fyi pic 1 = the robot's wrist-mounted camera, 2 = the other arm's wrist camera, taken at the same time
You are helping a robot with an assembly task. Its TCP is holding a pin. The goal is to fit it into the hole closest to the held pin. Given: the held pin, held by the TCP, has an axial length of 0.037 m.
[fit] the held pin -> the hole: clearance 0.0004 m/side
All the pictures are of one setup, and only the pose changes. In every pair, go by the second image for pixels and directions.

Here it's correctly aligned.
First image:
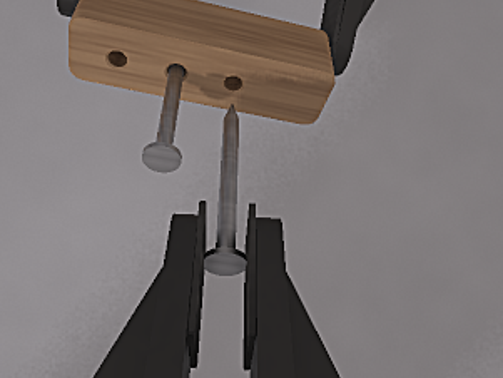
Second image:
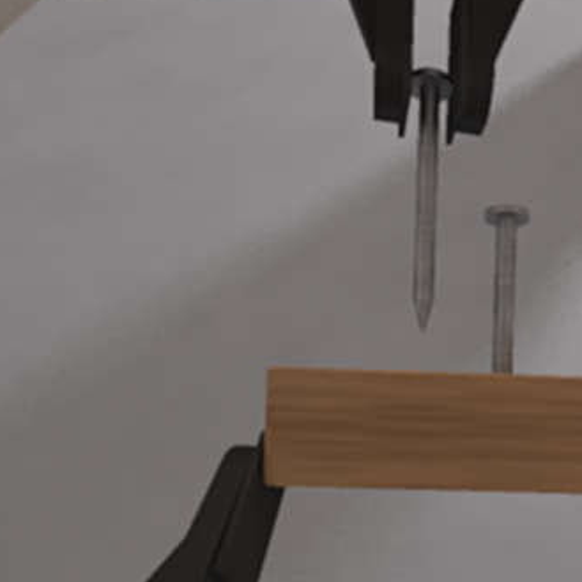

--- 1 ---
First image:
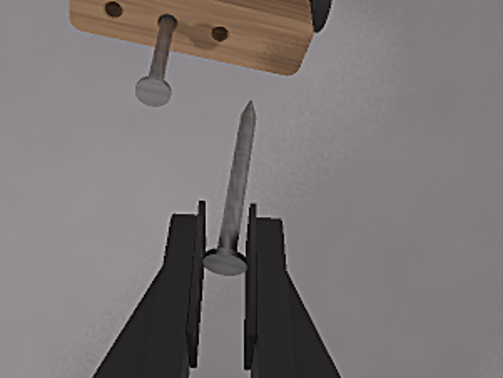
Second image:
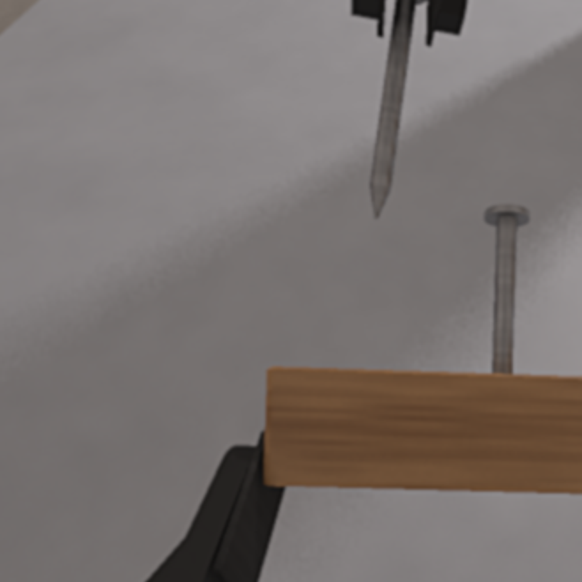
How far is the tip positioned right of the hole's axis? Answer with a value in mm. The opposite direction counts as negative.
-7
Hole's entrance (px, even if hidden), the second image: [421, 374]
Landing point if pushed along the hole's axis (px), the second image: [371, 372]

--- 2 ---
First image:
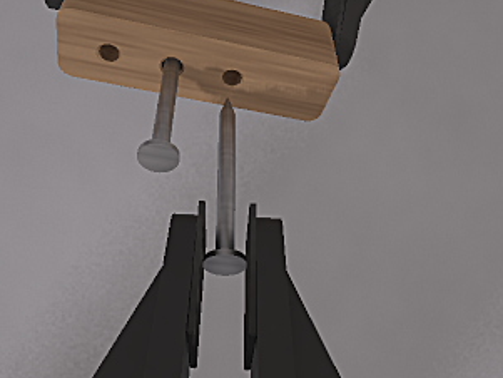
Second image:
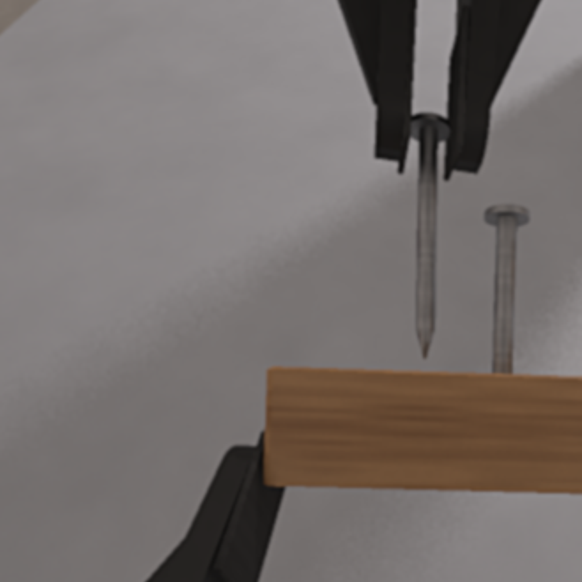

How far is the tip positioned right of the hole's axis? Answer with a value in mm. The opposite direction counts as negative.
0
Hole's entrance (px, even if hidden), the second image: [421, 374]
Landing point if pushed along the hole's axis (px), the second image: [424, 375]
